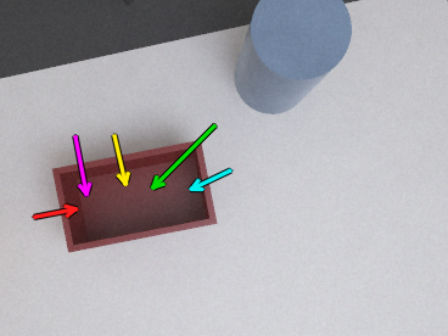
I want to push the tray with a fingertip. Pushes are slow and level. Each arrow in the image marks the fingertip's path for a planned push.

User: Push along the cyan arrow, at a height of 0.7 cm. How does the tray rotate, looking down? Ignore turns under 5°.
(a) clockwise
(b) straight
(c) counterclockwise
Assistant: b
